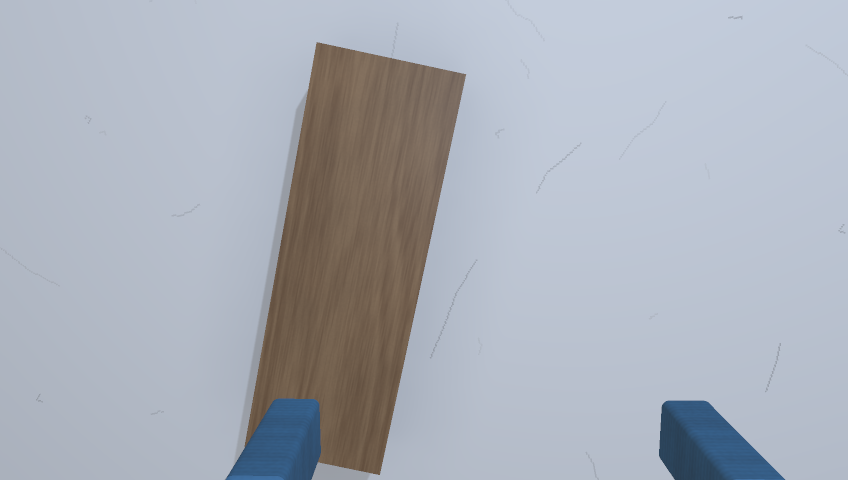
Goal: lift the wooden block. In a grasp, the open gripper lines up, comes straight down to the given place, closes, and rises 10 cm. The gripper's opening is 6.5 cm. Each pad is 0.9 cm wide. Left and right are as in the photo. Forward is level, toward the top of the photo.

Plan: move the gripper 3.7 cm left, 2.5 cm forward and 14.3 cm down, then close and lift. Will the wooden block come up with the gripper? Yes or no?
Yes
